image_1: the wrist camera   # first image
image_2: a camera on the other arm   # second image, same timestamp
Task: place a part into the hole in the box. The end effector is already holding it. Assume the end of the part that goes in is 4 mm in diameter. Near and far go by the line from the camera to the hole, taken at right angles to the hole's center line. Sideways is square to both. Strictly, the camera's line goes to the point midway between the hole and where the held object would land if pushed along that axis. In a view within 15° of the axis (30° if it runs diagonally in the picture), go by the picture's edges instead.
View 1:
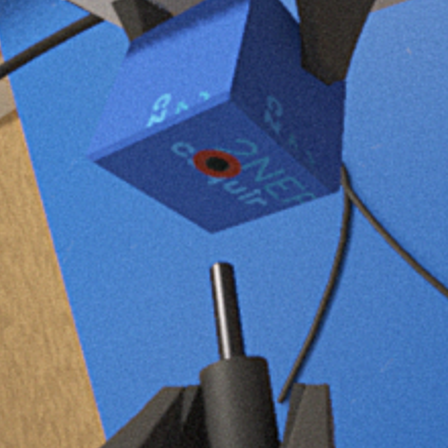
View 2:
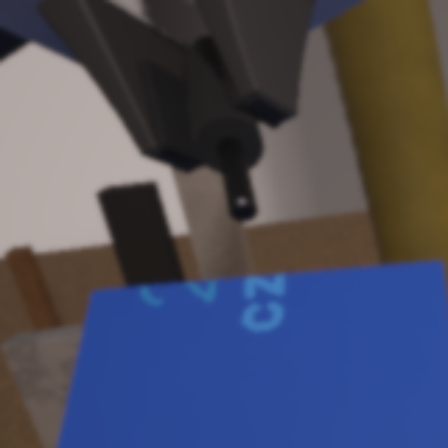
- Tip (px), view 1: (221, 265)
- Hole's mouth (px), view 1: (217, 164)
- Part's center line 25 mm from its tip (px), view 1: (239, 414)
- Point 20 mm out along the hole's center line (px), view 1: (197, 254)
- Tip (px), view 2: (244, 213)
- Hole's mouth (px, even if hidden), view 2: (271, 338)
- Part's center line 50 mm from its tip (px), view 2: (211, 56)
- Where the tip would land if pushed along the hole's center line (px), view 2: (232, 348)
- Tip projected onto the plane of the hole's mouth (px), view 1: (241, 160)

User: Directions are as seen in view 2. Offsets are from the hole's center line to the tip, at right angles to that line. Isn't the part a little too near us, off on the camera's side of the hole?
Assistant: No

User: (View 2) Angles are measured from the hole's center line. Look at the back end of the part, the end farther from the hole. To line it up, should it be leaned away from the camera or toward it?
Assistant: Toward it

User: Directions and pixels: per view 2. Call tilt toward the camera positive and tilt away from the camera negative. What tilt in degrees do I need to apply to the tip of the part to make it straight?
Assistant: -12°

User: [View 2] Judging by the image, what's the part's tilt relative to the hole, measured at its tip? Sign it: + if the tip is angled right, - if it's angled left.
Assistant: 9°
